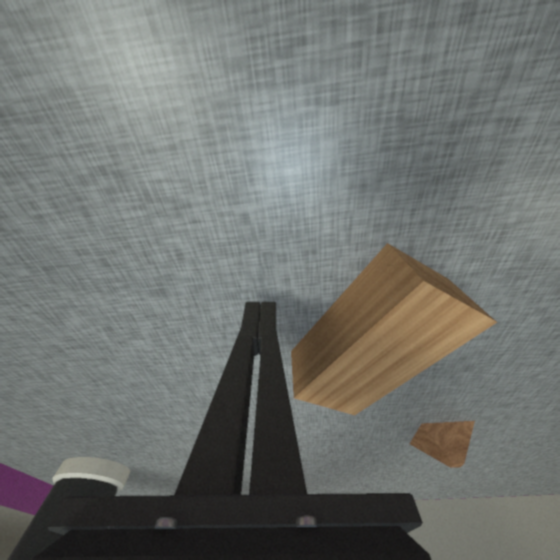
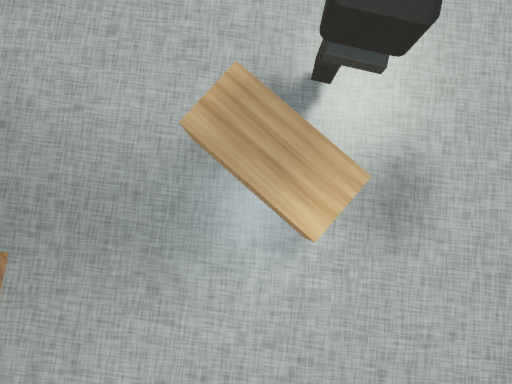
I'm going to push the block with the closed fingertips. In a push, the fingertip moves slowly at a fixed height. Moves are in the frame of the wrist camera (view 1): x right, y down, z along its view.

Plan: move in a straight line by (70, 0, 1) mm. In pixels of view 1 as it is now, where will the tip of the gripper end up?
(376, 309)

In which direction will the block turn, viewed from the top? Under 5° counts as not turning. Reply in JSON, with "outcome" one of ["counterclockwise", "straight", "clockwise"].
{"outcome": "clockwise"}

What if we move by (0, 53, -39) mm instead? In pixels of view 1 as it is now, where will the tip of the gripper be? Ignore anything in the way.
(254, 443)
